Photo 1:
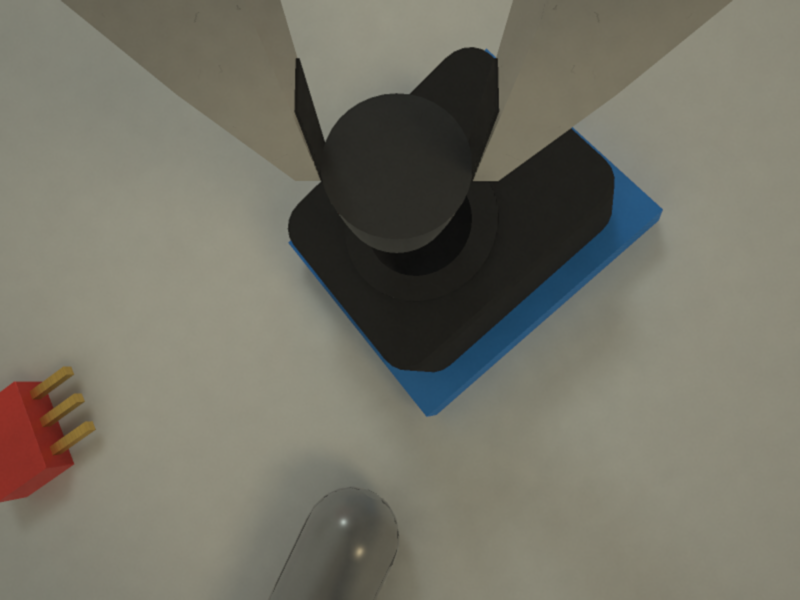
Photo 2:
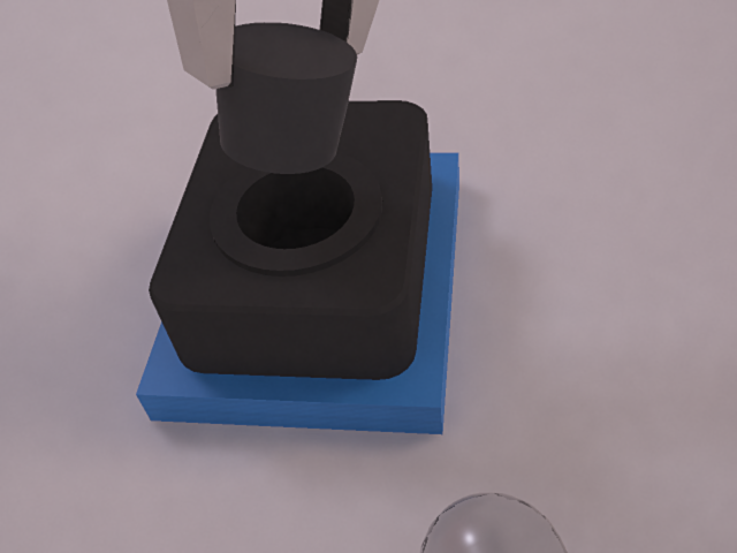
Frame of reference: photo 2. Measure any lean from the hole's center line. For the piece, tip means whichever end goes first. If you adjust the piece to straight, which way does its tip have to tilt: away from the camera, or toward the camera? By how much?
Away from the camera, 9.0 degrees
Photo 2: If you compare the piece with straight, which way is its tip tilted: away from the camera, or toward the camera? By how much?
Toward the camera, 9.0 degrees
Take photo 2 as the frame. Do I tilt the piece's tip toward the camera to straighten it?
No.
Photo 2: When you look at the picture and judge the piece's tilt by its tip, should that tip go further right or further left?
The tip should go further right.
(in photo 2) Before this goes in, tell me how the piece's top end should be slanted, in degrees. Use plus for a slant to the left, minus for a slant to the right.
+15.9°
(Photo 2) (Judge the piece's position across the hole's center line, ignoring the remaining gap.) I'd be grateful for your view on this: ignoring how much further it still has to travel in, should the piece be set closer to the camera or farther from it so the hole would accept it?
closer
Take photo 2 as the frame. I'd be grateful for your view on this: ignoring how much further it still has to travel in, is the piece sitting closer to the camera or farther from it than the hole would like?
farther
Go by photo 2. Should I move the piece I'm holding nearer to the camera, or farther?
I should move it nearer.
